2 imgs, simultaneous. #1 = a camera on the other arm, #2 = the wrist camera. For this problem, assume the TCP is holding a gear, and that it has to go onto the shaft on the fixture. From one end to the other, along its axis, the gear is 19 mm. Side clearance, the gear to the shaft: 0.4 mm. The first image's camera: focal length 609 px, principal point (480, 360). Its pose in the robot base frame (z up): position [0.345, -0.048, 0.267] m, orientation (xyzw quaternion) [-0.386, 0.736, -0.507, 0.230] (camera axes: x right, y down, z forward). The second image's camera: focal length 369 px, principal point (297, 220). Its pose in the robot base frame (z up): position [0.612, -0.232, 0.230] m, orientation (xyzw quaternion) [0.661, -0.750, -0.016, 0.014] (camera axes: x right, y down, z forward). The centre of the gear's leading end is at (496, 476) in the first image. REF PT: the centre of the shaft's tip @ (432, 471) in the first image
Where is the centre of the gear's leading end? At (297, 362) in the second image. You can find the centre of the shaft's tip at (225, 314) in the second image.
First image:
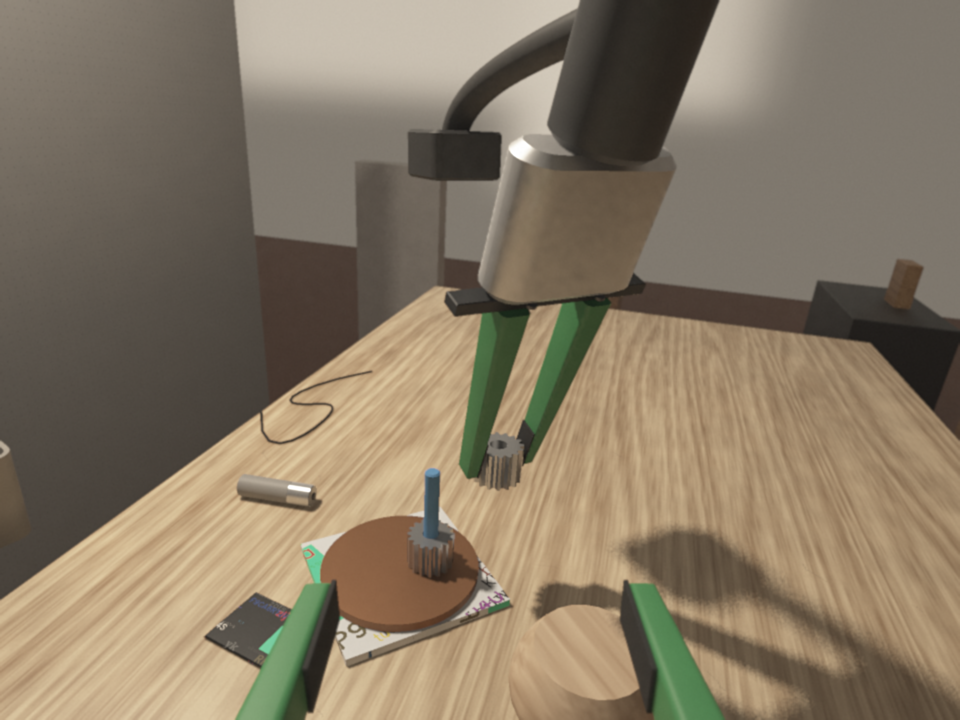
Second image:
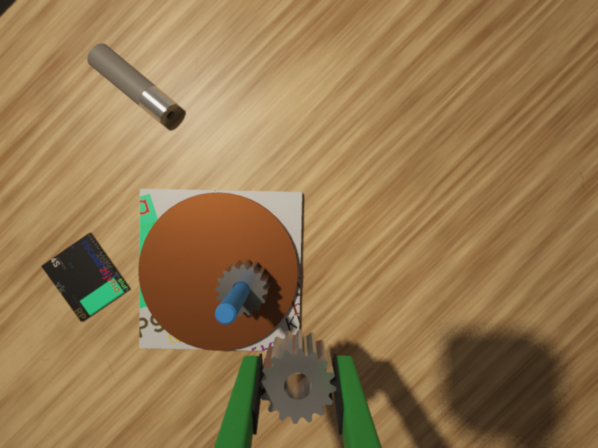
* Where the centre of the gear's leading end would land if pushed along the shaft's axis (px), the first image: (496, 476)
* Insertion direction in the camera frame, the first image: [-0.05, 0.92, 0.38]
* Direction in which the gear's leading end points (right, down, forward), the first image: [-0.05, 0.92, 0.38]
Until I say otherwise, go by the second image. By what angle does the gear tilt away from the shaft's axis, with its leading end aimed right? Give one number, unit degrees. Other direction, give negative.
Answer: 0
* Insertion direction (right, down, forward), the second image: [0.00, -0.04, 1.00]
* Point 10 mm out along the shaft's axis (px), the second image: (219, 322)
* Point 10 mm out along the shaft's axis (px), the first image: (433, 454)
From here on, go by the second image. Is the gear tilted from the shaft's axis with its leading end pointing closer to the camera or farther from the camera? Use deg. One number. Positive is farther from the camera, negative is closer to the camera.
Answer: 0
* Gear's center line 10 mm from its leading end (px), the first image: (497, 460)
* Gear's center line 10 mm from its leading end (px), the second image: (297, 373)
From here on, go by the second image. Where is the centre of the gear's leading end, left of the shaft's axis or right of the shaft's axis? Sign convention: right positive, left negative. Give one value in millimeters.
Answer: +31.9
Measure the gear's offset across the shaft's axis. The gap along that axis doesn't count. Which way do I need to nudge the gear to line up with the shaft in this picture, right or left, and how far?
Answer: Left, 31.9 mm
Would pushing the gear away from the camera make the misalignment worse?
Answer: Yes
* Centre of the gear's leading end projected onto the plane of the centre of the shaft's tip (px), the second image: (297, 361)
